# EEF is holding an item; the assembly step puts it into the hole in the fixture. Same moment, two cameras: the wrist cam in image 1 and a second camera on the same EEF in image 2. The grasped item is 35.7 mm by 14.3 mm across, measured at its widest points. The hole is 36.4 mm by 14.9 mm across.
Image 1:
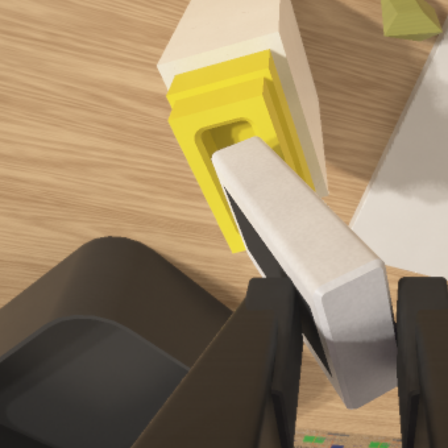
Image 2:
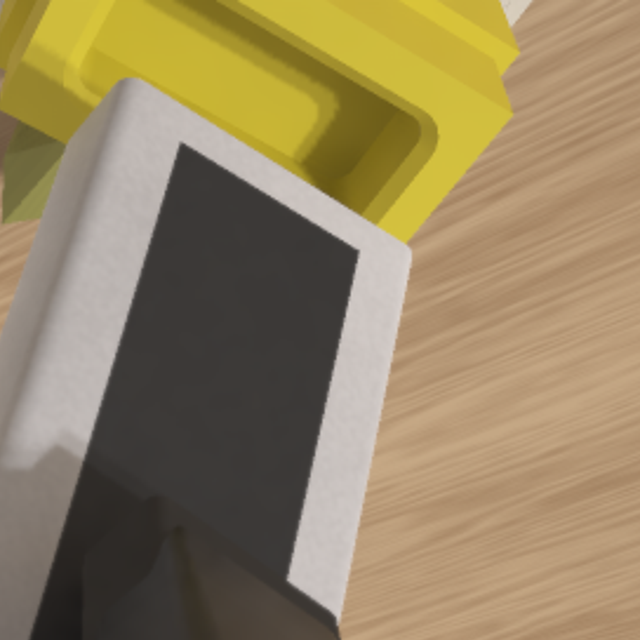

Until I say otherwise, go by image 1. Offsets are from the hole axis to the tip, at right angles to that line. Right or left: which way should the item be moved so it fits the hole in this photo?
left

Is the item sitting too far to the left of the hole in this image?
No

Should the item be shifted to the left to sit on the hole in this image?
Yes

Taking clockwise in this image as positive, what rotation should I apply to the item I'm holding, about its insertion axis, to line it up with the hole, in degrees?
-3°

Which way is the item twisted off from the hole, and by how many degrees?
Clockwise, 3°

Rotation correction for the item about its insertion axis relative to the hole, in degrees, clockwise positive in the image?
-3

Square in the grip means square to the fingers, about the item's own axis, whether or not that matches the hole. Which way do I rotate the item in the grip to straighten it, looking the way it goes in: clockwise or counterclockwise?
clockwise

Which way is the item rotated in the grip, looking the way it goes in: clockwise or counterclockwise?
counterclockwise

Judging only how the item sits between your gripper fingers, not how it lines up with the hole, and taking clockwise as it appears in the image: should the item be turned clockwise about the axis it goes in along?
Yes

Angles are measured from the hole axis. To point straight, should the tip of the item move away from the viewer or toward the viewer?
toward

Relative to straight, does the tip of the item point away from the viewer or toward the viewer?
away

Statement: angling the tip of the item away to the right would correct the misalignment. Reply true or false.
true

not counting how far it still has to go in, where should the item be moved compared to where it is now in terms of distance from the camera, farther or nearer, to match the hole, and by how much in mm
farther, 2.1 mm

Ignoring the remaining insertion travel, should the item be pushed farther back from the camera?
Yes.

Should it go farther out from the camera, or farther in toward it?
Farther out from the camera, 2.1 mm.
